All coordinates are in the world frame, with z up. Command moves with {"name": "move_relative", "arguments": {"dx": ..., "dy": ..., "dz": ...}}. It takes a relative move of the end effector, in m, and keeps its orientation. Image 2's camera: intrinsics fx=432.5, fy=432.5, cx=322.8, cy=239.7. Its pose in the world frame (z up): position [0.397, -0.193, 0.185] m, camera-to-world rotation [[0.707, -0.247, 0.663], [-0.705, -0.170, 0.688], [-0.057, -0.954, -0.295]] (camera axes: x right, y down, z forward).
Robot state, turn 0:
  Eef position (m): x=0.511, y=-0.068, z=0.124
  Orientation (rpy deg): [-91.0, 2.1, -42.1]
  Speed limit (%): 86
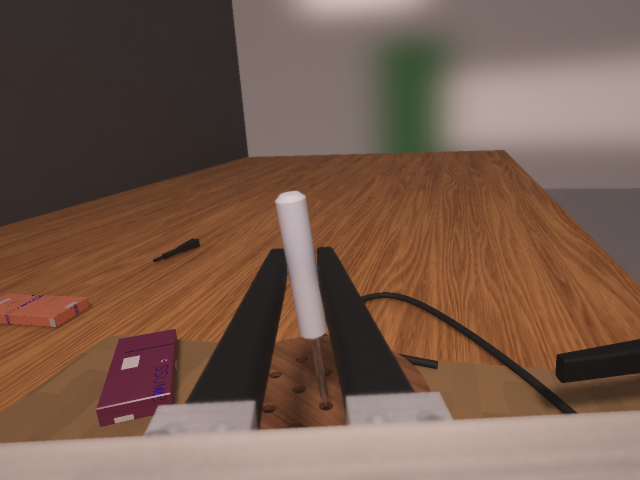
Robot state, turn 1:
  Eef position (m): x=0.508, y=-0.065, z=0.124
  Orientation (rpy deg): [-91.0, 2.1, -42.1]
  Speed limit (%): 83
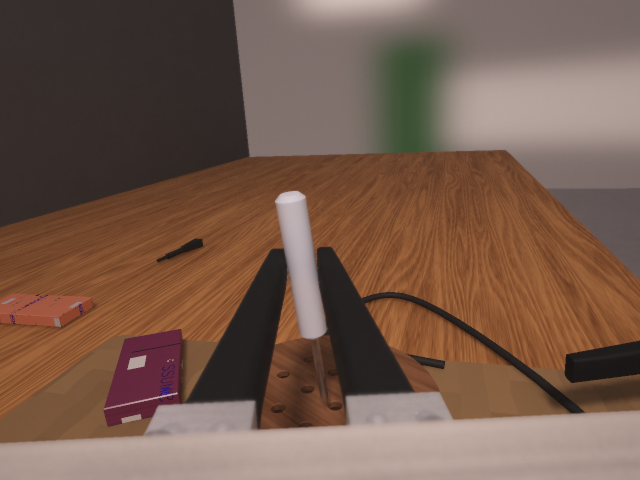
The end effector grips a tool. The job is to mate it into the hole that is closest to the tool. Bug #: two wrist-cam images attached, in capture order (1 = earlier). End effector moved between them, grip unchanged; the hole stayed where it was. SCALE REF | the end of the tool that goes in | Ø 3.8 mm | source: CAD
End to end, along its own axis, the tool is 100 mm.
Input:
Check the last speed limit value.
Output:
83%
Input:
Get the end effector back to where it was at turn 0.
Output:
{"name": "move_relative", "arguments": {"dx": 0.003, "dy": -0.003, "dz": 0.000}}
